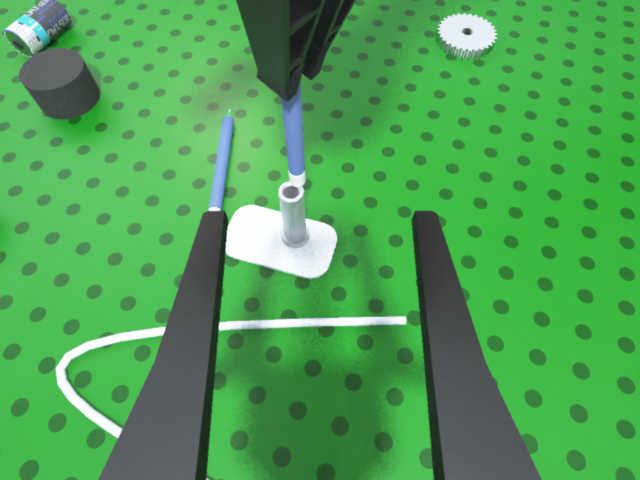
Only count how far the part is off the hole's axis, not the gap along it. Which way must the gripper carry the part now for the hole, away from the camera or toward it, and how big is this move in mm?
Away from the camera, 3 mm.
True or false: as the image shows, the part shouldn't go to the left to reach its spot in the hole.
False
